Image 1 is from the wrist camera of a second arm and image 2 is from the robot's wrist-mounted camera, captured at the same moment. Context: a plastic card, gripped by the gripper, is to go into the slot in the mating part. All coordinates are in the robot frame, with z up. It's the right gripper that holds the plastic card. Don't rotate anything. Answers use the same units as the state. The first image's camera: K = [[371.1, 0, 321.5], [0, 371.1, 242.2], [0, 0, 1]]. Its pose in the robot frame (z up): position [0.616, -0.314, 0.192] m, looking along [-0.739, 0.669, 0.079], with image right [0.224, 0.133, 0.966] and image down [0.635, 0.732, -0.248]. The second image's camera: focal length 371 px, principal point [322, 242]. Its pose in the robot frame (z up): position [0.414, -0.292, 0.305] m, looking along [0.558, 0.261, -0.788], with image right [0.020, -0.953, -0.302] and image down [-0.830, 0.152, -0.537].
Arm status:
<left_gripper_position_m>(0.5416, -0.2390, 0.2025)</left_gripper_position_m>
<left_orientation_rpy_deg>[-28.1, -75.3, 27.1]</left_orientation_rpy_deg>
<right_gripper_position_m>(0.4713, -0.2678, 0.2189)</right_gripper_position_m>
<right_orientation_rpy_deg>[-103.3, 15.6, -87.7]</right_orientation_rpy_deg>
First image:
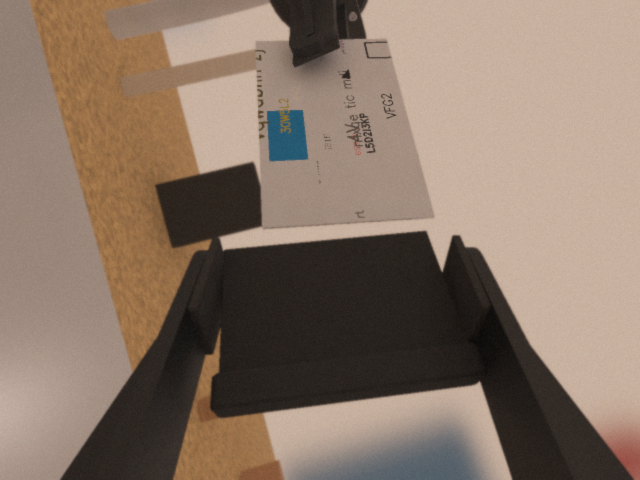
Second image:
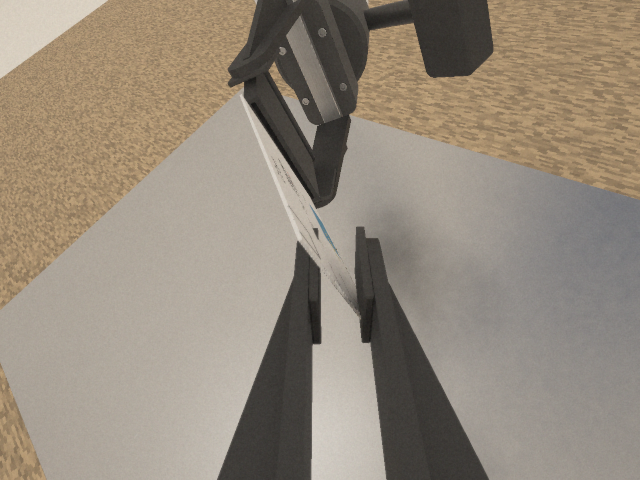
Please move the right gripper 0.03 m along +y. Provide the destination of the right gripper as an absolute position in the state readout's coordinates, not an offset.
(0.4713, -0.2378, 0.2189)
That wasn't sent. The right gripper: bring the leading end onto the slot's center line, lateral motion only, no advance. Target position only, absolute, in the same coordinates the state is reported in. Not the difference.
(0.4704, -0.2686, 0.2107)
